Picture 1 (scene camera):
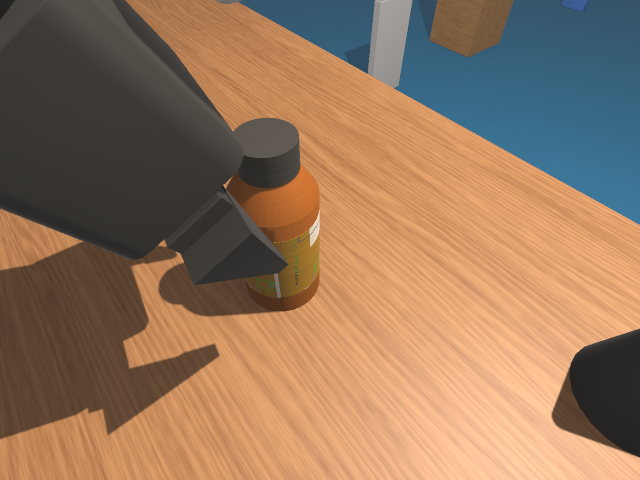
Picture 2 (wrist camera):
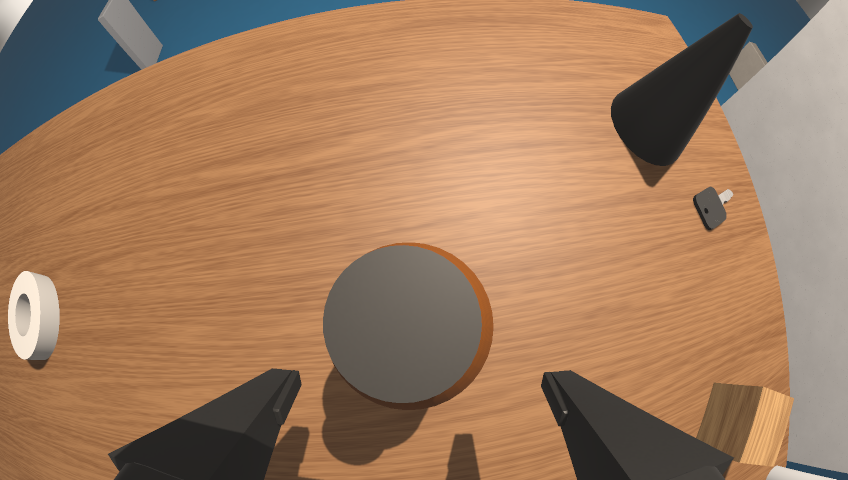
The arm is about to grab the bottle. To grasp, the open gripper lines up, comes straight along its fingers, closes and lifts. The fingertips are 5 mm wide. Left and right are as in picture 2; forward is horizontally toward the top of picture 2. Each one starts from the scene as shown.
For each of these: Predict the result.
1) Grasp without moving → It slips out of the fingers as they lift.
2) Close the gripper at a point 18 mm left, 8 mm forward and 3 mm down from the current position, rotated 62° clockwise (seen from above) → It slips out as the fingers close.
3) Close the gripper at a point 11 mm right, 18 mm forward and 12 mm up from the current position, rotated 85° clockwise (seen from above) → It's held firmly, and lifts cleanly.
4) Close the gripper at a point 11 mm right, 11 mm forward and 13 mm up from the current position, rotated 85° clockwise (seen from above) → It's held firmly, and lifts cleanly.
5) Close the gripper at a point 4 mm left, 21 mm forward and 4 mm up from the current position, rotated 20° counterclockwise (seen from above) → It's held firmly, and lifts cleanly.
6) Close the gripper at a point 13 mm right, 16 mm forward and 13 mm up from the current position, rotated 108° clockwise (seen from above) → It's held firmly, and lifts cleanly.
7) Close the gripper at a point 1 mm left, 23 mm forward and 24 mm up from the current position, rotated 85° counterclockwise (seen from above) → It's held firmly, and lifts cleanly.
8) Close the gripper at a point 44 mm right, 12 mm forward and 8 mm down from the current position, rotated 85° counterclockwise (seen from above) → The fingers miss it, and close on air.
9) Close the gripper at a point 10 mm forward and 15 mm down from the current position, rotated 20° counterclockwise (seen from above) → It's held firmly, and lifts cleanly.
